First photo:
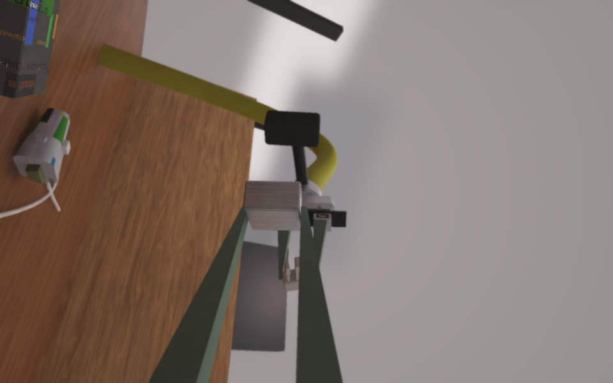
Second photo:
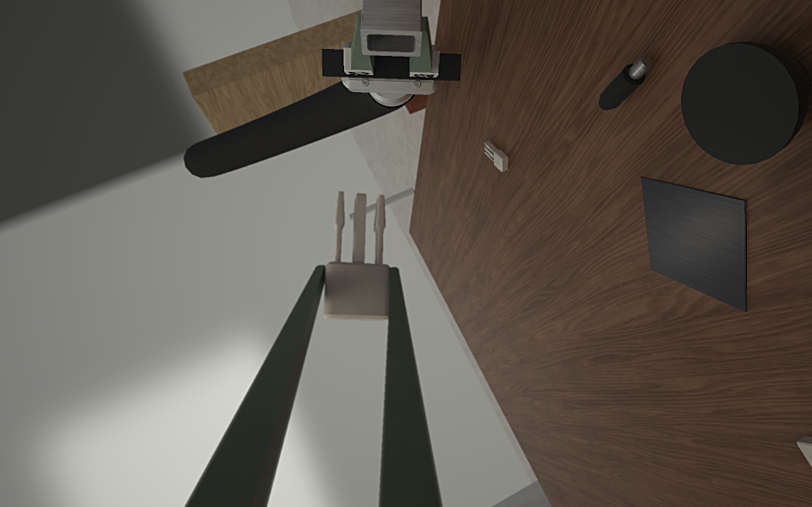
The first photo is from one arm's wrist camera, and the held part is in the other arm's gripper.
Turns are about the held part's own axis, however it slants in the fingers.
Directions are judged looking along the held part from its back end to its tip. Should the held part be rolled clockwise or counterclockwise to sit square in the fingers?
counterclockwise
